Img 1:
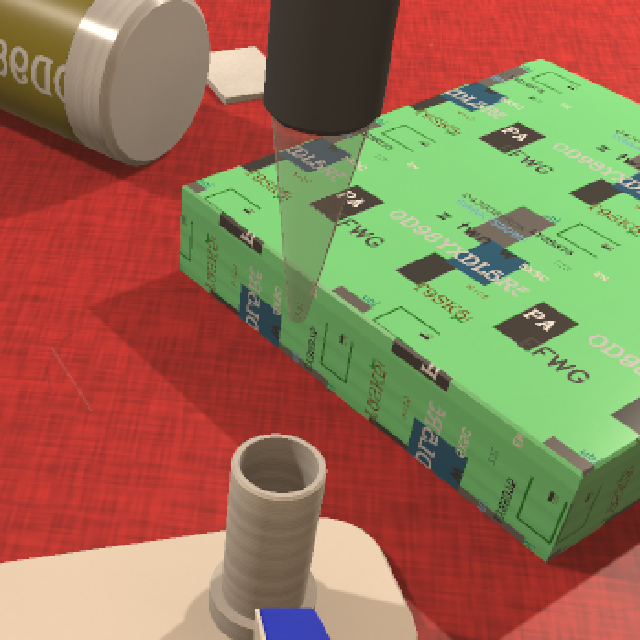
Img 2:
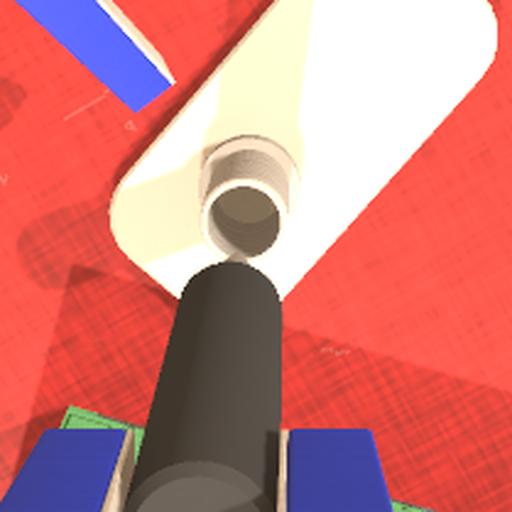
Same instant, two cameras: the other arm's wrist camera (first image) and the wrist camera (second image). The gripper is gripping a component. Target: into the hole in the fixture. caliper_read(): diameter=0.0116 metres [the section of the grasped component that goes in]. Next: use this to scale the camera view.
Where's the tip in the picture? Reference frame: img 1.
(297, 317)
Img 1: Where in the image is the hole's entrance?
(279, 464)
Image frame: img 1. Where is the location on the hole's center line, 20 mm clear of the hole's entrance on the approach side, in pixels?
(292, 361)
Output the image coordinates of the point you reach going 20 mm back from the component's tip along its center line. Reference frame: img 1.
(313, 181)
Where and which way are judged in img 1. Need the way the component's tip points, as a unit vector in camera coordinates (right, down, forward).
[-0.01, 0.69, 0.72]
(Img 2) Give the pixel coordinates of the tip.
(237, 260)
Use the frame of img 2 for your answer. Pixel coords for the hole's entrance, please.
(243, 222)
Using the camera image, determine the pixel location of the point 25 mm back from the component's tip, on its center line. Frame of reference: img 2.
(231, 302)
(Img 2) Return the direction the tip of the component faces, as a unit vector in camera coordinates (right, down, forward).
[-0.01, -0.23, 0.97]
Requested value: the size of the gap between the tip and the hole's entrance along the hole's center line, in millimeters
27.7
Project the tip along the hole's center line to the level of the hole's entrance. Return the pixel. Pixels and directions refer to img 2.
(243, 221)
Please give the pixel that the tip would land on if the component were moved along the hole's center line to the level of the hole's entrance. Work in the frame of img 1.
(278, 465)
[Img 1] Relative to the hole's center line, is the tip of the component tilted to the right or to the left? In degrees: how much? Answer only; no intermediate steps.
0 degrees
